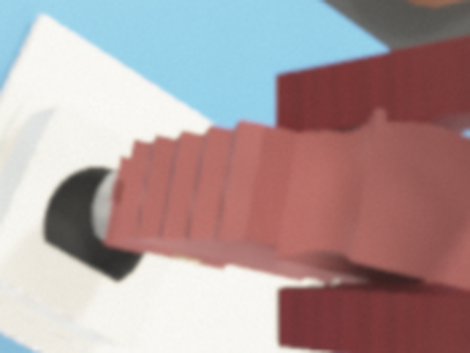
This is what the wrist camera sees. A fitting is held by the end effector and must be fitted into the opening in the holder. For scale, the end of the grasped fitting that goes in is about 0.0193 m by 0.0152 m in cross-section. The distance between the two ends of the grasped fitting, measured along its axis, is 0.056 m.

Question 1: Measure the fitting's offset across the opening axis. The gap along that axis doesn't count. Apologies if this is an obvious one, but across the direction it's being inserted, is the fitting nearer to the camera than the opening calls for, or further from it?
further
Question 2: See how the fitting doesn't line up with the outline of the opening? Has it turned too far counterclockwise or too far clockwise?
counterclockwise
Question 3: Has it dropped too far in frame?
No
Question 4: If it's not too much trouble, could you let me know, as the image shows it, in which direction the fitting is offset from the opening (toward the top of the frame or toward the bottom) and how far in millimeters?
Toward the top of the frame, 2.1 mm
